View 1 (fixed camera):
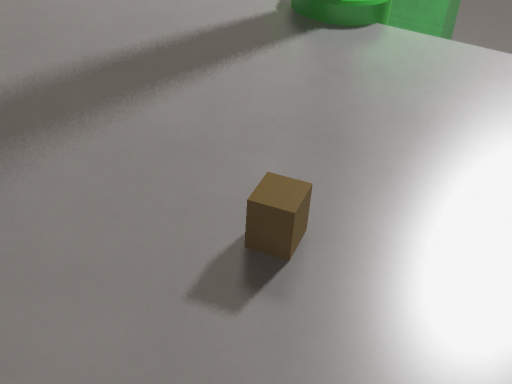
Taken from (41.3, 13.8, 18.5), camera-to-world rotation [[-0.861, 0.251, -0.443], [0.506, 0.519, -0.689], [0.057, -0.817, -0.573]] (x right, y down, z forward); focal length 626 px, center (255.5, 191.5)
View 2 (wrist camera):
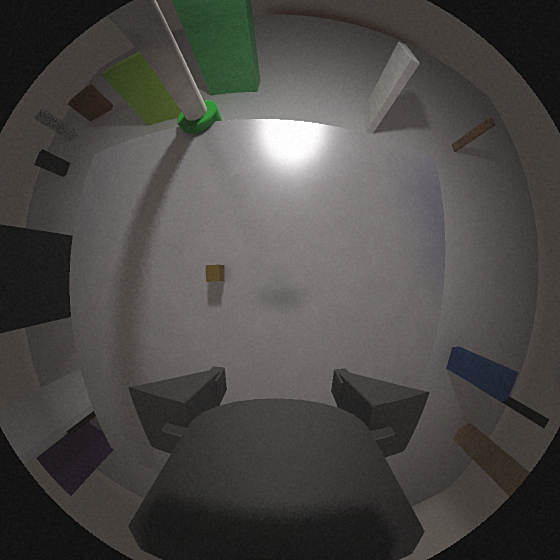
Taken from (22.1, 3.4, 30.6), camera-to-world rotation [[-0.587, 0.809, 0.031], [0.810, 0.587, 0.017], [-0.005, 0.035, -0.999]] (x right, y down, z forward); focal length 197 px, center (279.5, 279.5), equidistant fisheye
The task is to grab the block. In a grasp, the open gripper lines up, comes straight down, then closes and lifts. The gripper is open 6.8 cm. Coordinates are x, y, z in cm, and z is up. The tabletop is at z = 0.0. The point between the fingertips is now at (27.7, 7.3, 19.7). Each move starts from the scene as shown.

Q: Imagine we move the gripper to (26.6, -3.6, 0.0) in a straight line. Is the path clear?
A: No.

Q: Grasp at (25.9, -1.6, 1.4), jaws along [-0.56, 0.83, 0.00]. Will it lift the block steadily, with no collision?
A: No.

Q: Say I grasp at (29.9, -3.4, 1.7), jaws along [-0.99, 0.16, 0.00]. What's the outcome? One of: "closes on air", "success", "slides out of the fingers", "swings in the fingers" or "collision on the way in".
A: slides out of the fingers

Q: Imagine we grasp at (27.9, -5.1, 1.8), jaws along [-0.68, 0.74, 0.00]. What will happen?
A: It's held firmly, and lifts cleanly.

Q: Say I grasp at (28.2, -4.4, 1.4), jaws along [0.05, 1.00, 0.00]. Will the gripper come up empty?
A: No

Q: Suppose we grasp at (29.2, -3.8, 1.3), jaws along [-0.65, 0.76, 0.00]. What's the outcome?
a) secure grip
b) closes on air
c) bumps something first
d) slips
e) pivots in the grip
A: a
